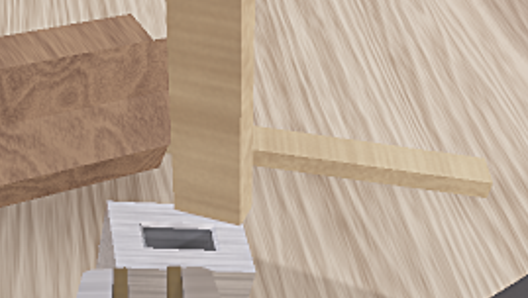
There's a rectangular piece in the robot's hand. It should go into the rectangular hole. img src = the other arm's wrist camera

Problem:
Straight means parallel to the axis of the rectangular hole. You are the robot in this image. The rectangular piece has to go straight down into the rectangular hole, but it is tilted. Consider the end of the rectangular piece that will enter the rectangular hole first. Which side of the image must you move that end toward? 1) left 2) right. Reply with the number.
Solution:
1
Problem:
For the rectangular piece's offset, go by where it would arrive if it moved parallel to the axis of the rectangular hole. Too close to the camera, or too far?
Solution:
Too close.
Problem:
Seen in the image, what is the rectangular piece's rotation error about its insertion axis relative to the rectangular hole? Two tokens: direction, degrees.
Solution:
clockwise 31
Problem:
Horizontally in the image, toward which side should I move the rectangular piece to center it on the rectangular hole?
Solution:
The left.
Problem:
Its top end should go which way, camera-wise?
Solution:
Away from the camera.
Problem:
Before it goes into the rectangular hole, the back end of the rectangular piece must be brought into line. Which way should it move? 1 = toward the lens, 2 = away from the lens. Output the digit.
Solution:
2
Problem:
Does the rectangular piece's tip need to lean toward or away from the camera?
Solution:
It needs to lean toward the camera.
